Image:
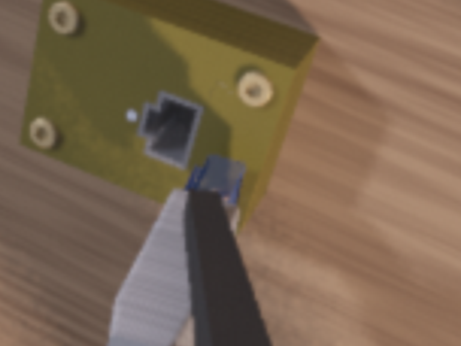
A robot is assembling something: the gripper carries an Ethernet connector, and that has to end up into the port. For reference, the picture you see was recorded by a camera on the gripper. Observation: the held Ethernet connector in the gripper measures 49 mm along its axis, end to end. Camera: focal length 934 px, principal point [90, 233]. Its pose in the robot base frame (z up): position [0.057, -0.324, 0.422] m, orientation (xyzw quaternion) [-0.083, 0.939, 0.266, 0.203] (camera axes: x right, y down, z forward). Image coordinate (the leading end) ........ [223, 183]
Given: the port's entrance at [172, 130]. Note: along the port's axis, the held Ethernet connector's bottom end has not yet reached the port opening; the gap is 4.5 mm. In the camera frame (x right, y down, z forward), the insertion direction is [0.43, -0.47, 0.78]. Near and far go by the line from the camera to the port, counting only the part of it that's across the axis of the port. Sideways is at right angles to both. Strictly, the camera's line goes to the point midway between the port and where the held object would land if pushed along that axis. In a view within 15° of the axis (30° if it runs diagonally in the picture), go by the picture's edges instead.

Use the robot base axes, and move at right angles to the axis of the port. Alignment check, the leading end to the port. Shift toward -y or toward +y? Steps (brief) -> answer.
Move to the right ≈ -13.5 mm, along [-0.87, 0.49, 0.00]
Move away from the viewer ≈ 1.0 mm, along [0.49, 0.87, 0.00]
y: -13.5 × 0.49 + 1.0 × 0.87 = -5.7 mm
Final answer: -y
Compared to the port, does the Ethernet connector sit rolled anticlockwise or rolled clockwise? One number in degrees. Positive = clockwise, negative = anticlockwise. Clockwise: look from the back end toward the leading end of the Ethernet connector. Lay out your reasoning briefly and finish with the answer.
Across its leading end, its midline runs from [200, 177] to [246, 189]
Matched to the port, that would run from [200, 175] to [246, 191]
So it's rolled about 5° anticlockwise
Final answer: -5
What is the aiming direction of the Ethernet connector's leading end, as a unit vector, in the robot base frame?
[0.07, -0.14, -0.99]
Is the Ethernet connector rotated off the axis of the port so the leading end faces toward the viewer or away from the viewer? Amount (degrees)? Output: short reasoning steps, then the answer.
Leading end at [223, 183]
30 mm back along its center line: [175, 287]
If it were straight, that would be at [163, 263]
The difference has a component of 12.6 px away from the viewer
At about 4.94 px/mm, that's 12.6 / 4.94 = 2.6 mm
Its back end leans asin(2.6 / 30) = 5° that way, so its leading end points toward the viewer
Final answer: toward, 5°
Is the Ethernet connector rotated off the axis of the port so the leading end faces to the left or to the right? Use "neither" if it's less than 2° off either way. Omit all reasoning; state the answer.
left
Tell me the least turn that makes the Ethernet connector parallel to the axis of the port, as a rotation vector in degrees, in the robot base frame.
[8, 4, 0]
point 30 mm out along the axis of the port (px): [107, 200]
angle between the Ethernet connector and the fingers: 22°
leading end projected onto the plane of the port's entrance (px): [230, 172]
